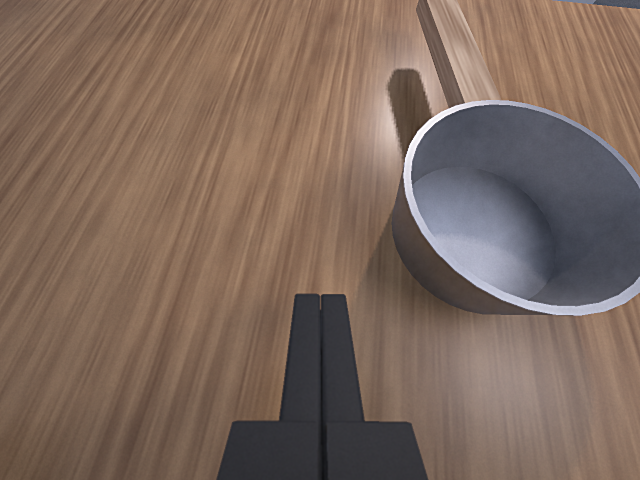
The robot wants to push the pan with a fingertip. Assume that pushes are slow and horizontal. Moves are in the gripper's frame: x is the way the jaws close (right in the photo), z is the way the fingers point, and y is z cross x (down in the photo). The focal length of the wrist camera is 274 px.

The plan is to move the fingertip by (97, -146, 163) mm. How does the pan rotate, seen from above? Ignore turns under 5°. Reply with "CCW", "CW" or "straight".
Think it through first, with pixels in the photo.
The push goes from (320, 303) to (450, 13).
In the photo, it goes mostly up.
The center of mass is at (484, 201). Projected to the push's height, it's at (500, 186).
The push's line passes left of the center of mass.
Pushing up, left of the center of mass, turns it clockwise.
Answer: CW

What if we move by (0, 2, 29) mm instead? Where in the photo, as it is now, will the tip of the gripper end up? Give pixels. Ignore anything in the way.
(319, 271)

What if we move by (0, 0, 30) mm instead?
(319, 268)

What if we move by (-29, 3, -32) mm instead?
(235, 370)

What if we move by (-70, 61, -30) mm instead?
(154, 458)

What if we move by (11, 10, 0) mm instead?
(343, 320)

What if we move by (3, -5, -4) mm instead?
(326, 299)
